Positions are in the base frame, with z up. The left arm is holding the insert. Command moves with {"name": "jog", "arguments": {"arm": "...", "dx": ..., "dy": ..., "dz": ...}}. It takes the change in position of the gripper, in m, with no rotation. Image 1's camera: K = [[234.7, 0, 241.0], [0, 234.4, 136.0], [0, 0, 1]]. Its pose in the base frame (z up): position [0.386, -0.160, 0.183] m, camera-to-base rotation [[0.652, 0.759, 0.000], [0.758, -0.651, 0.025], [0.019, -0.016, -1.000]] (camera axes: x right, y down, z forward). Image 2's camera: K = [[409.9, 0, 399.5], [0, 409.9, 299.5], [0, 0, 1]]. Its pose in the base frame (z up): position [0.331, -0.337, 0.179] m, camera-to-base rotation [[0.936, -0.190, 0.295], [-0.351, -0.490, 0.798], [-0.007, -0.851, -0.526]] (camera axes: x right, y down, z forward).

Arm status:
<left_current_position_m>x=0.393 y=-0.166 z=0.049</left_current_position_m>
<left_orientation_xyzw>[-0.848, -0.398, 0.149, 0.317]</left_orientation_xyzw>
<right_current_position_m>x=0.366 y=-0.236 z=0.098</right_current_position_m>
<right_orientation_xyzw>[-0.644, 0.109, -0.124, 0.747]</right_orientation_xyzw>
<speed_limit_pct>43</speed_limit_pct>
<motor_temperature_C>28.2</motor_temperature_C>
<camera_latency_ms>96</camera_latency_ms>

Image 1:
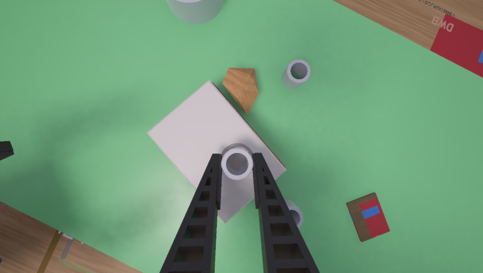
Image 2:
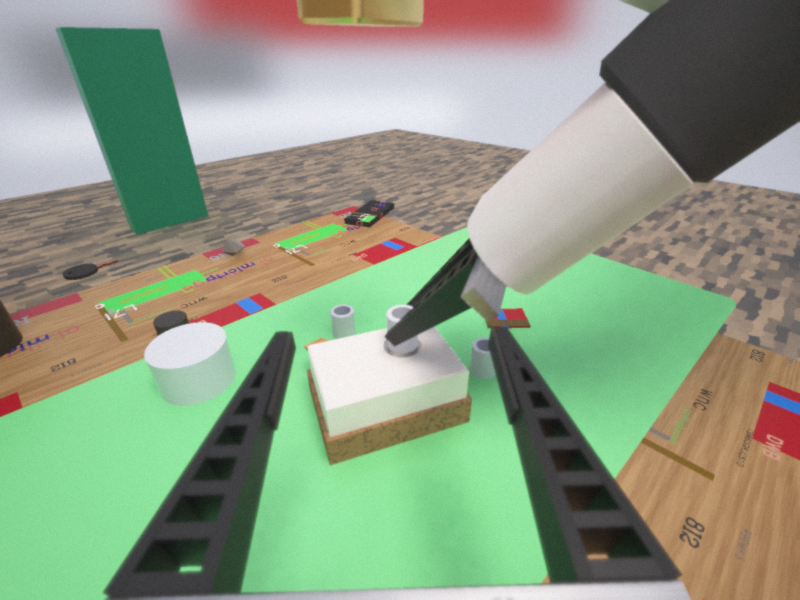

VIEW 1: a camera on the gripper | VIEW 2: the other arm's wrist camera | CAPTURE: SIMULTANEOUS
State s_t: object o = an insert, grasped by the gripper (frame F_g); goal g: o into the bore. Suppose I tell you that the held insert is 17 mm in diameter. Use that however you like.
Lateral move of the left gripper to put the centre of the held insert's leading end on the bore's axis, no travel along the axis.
{"name": "jog", "arguments": {"arm": "left", "dx": 0.000, "dy": 0.000, "dz": 0.000}}

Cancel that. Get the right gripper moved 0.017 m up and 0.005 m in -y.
{"name": "jog", "arguments": {"arm": "right", "dx": 0.000, "dy": -0.005, "dz": 0.017}}
